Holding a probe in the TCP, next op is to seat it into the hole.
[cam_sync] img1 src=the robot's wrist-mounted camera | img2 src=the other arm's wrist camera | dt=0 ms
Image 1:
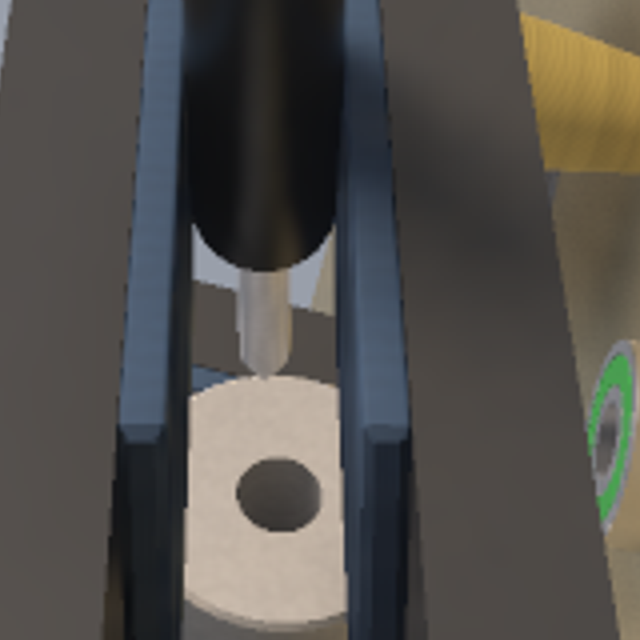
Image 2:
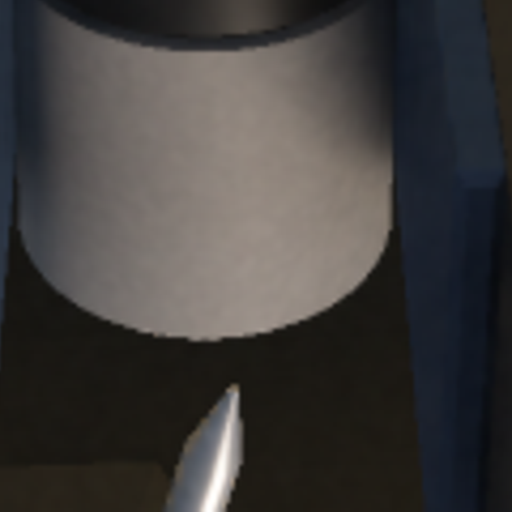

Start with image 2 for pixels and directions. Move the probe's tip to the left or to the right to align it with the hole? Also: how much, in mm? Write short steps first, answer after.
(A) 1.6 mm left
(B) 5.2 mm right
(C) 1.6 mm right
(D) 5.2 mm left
Tip at (234, 388), hole at (204, 214)
Gap along the axis ≈ 9.9 mm
Pushed straight in, it lands at (235, 239)
Its miss has a component of 30.9 px to the right
Scale that way ≈ 19.29 px/mm
Offset = 30.9 / 19.29 = 1.6 mm
So: A
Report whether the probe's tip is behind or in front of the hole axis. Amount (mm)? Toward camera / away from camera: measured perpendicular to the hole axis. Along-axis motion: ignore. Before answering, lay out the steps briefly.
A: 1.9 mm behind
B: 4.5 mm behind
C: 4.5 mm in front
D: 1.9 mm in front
Image 2: tip at (234, 388), hole at (204, 214)
Image 1: tip at (264, 378), hole at (279, 494)
Let g be the gap along the axis, d the offset away from image 2's camera, and s the offset to the right in image 2
s ≈ 1.6 mm
In image 2 it looks 8.9 mm out along the axis: 0.77 g - 0.64 d = 8.9
In image 1 it looks -1.7 mm across the axis (right is positive): 0.99 d + 0.13 s = -1.7
Solving: g = 10.0 mm, d = -1.9 mm
So: D
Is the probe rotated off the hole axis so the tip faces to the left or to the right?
right
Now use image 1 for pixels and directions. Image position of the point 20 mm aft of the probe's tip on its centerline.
(264, 246)
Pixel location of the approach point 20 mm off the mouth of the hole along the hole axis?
(298, 307)
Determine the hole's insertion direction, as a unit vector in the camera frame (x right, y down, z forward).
[-0.04, 0.76, 0.65]
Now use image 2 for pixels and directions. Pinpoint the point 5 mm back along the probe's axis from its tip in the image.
(211, 458)
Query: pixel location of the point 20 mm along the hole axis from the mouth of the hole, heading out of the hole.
(204, 504)
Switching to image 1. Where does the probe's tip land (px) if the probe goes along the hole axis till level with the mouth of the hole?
(256, 467)
